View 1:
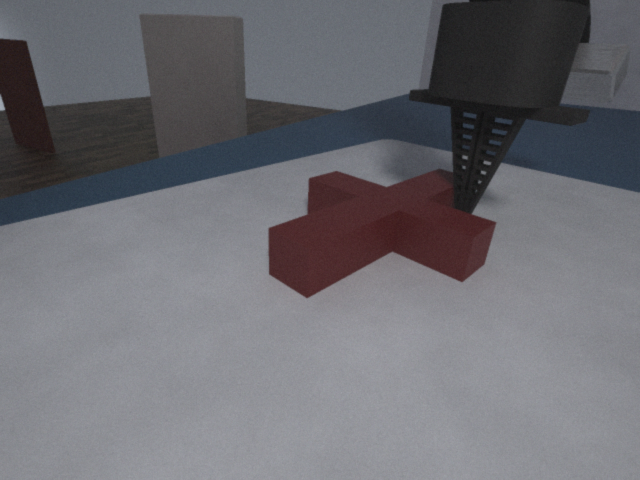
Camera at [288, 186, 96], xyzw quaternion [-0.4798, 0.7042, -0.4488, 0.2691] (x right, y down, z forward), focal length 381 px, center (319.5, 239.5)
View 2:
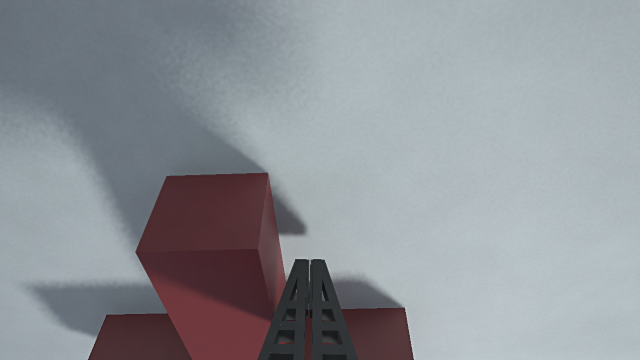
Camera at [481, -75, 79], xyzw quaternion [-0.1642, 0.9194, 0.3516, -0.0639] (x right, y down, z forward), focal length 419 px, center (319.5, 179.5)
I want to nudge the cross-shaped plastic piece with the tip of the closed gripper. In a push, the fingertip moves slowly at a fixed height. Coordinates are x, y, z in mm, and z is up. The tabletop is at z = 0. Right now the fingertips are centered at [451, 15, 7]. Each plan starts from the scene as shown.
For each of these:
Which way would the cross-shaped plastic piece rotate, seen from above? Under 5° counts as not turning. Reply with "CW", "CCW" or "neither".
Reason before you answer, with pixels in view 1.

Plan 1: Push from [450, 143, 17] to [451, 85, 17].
Center of mass: [389, 217]
Path: [262, 227] to [365, 213]
Looking along the push, its line passes 1 mm right of the center of mass.
The fingertip meets that side 68° from head-on, so it slides along it, and the force ends up right of the center of mass.
That turns it counterclockwise.
Answer: CCW

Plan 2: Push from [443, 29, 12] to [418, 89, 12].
Center of mass: [389, 217]
Path: [454, 216] to [390, 250]
Looking along the push, its line passes 23 mm left of the center of mass.
Pushing on the left turns it clockwise.
Answer: CW
